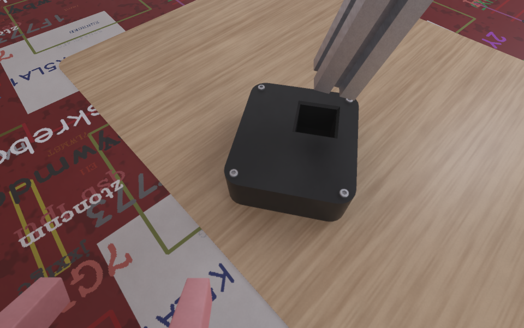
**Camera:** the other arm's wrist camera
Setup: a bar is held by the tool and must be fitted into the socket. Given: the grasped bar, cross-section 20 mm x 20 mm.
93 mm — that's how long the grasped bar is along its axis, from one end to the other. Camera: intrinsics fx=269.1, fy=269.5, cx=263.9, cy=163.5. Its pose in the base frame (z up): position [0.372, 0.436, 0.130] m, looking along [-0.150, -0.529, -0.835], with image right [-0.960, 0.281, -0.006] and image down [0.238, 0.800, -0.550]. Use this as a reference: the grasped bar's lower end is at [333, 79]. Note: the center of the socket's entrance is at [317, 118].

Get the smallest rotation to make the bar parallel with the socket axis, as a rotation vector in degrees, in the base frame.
[8, 13, 0]
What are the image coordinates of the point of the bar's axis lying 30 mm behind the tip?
[370, 21]
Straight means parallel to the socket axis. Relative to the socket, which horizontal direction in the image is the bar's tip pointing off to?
Left
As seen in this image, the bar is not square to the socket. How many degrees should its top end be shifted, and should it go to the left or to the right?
15 degrees, to the left
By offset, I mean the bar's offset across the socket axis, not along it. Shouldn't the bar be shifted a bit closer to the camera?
Yes
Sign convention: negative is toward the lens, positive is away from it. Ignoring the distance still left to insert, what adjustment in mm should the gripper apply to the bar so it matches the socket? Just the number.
-3.3
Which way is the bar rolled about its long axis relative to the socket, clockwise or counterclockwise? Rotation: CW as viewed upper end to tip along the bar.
counterclockwise
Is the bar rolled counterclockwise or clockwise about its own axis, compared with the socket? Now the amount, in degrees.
counterclockwise, 8 degrees
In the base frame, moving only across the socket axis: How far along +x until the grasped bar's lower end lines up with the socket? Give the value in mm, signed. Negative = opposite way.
4.6
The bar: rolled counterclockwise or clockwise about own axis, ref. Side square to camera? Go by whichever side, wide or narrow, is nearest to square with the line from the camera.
counterclockwise
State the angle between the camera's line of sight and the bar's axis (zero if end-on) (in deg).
54 degrees
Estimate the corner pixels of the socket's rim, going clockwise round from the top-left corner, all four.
[300, 102], [337, 107], [335, 136], [295, 129]
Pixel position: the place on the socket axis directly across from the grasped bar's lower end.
[325, 82]
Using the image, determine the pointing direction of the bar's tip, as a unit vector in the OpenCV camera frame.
[-0.25, 0.47, 0.85]
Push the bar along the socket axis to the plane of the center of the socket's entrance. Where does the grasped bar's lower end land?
[324, 115]
